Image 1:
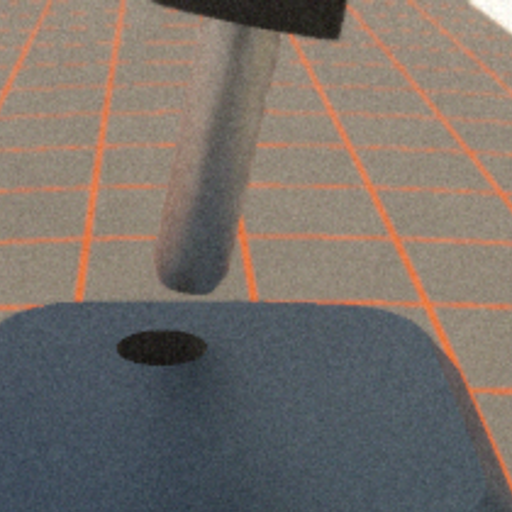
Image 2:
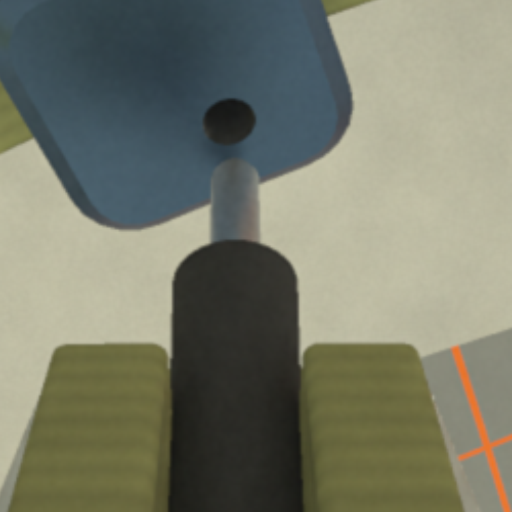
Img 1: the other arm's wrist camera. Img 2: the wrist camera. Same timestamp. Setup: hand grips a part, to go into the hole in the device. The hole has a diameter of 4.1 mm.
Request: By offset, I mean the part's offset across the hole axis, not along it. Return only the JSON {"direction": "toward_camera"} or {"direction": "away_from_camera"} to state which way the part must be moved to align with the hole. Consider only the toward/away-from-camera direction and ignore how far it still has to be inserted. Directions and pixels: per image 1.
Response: {"direction": "toward_camera"}
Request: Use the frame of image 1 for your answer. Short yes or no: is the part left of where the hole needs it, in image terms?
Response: No
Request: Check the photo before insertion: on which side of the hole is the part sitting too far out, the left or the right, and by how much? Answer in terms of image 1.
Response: The right, 1.1 mm
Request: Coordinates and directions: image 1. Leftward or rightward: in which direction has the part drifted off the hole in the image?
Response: Rightward
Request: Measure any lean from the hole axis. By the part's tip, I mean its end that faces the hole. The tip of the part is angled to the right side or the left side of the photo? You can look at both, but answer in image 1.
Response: It is angled to the left side.
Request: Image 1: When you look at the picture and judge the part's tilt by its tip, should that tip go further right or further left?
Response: The tip should go further right.
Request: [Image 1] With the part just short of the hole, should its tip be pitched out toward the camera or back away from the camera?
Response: Back away from the camera
